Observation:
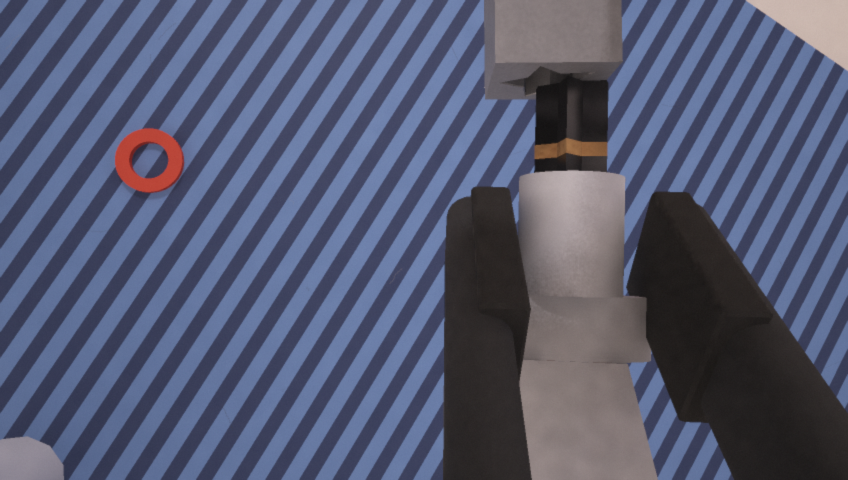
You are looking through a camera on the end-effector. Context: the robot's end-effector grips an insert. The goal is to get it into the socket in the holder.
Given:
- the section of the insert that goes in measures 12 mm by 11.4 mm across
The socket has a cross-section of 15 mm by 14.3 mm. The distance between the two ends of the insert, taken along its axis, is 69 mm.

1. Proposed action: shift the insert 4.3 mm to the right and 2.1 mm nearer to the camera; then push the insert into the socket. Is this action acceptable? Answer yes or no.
No. That move goes the wrong way. Swing the insert's back end 2° to the right, pivoting on its tip. Turn it 3° clockwise, as seen from its back end. Move the insert 4.3 mm to the left and 2.1 mm nearer to the camera. Then slide it straight in.
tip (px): [573, 86]
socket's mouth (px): [547, 82]
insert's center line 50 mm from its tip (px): [567, 379]
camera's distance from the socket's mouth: 10.4 cm
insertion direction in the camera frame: [0.00, -1.00, 0.06]
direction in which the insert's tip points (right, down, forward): [0.03, -1.00, 0.04]
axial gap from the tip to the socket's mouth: 0.4 mm
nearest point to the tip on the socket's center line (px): [547, 84]
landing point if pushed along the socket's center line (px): [573, 84]
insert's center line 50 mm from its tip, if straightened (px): [578, 380]
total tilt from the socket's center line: 2°
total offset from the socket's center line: 4.8 mm
